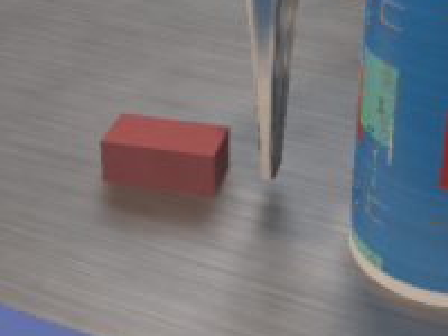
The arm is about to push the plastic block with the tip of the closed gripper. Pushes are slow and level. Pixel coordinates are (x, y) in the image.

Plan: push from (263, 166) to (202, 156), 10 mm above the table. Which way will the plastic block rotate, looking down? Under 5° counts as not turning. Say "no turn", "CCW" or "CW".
no turn
